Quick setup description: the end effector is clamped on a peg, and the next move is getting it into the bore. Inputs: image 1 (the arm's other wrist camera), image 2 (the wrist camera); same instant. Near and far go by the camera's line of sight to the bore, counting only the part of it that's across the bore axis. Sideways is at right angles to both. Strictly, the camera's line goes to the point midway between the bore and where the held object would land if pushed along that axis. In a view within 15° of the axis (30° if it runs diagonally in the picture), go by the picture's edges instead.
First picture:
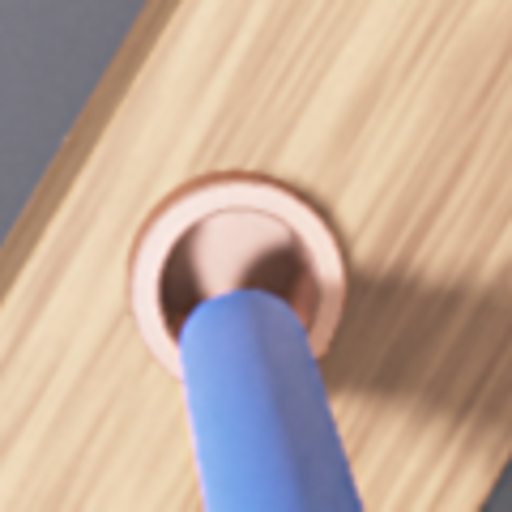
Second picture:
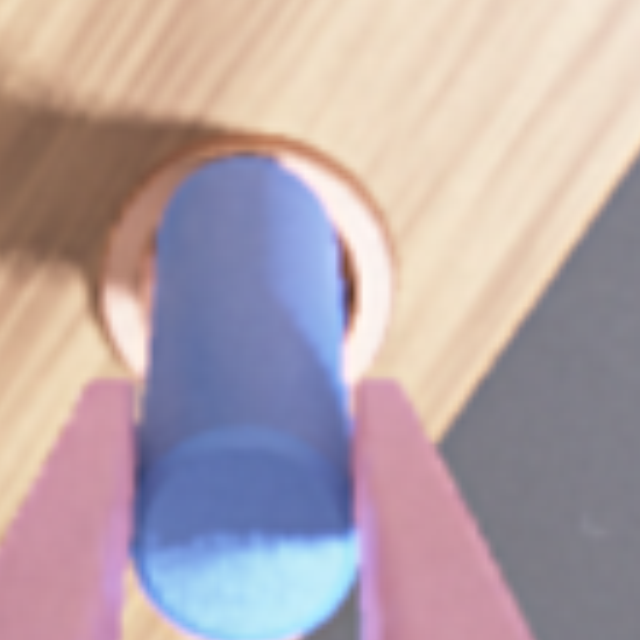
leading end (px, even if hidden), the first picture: (243, 351)
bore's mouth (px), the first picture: (238, 291)
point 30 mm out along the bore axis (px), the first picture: (293, 404)
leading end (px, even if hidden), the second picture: (246, 239)
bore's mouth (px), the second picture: (247, 290)
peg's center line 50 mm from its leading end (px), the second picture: (244, 479)
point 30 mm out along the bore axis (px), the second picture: (214, 428)
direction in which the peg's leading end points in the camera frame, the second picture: [0.00, -0.26, 0.97]
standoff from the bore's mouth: 3.2 mm
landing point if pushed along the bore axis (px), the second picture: (249, 227)
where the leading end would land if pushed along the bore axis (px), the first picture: (238, 339)

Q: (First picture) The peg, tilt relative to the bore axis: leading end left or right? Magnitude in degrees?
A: right, 4°

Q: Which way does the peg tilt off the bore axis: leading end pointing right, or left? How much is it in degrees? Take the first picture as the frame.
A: right, 4°

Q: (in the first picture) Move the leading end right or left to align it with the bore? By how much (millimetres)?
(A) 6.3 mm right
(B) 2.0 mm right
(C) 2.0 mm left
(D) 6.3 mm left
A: B

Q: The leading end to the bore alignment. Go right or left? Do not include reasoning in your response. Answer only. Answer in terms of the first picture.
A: right

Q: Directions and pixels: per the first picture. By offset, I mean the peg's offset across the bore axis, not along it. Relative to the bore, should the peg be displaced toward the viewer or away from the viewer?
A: Toward the viewer

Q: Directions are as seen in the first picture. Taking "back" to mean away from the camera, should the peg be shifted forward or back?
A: forward
